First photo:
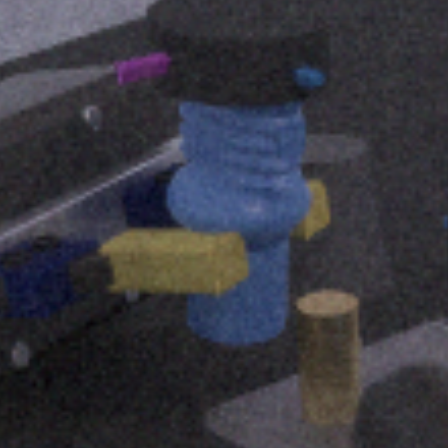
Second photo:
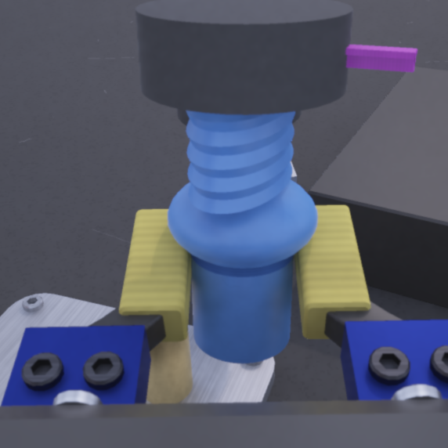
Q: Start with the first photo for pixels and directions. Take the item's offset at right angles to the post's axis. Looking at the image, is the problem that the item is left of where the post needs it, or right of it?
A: It's left of it.
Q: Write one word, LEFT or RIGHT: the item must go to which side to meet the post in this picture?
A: RIGHT
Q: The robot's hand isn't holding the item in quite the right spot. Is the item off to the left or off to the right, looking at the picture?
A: It's off to the left.
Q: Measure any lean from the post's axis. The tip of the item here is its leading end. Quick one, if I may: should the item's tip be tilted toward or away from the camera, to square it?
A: Toward
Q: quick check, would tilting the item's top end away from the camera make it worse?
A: no
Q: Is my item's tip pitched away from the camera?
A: Yes.
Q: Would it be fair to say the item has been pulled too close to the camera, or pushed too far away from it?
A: pulled
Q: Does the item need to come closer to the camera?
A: No.
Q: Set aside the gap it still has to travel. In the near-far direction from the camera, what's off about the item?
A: It's too near the camera.
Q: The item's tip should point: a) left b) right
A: b
